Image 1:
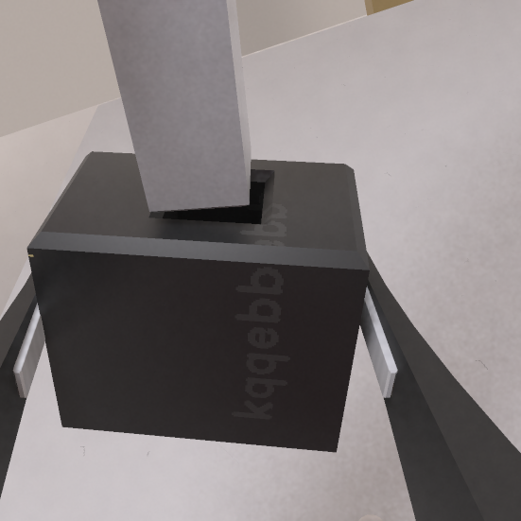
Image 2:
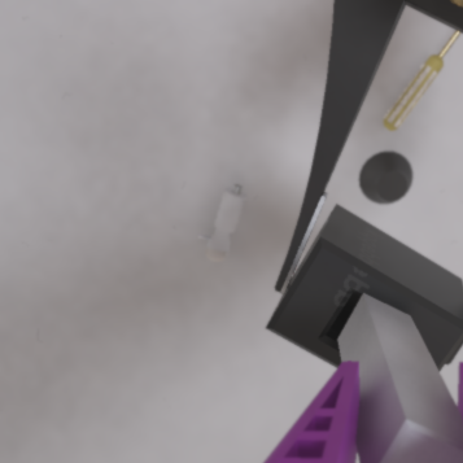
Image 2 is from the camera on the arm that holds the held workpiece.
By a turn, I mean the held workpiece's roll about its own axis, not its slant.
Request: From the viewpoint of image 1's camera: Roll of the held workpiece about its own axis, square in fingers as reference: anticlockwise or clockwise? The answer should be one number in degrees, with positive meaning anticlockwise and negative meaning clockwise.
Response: -29
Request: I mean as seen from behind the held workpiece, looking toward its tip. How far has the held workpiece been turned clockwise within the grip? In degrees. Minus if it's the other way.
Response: 29
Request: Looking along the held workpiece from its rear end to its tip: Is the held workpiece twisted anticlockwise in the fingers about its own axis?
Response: No
